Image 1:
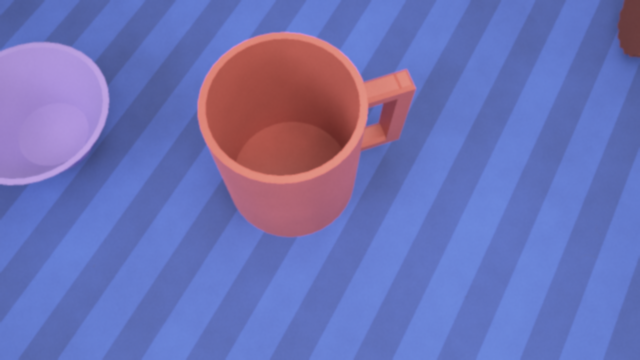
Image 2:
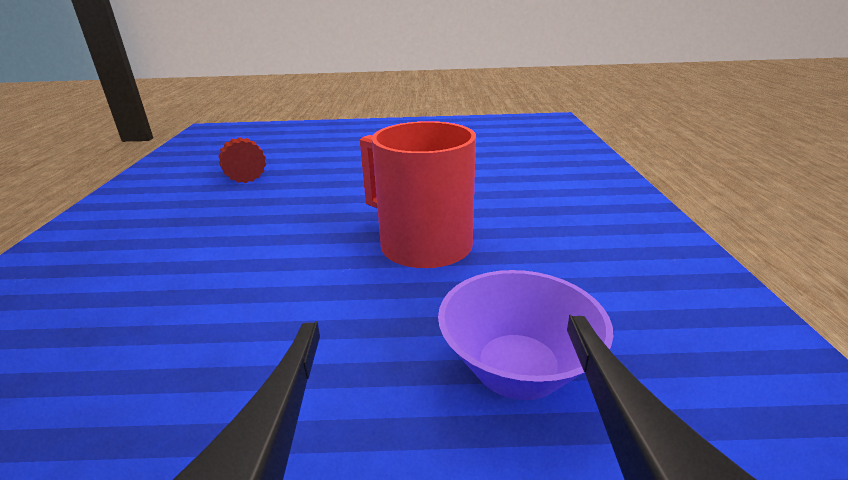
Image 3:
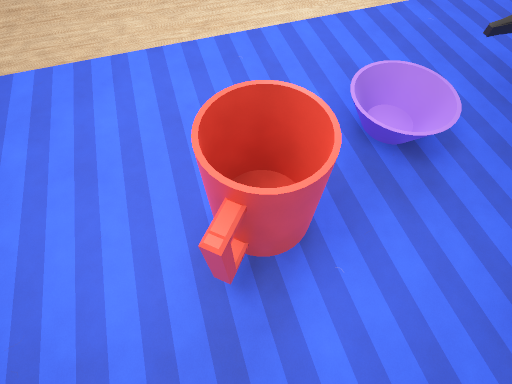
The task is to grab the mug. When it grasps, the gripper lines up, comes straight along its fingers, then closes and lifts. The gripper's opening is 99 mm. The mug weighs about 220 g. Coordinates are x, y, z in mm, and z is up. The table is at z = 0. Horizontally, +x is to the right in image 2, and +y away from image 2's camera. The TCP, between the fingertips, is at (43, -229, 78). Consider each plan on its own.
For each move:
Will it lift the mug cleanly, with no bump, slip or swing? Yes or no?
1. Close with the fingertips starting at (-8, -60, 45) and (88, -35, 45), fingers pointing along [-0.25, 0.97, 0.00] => No
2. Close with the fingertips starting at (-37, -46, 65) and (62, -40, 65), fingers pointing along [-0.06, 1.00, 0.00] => No
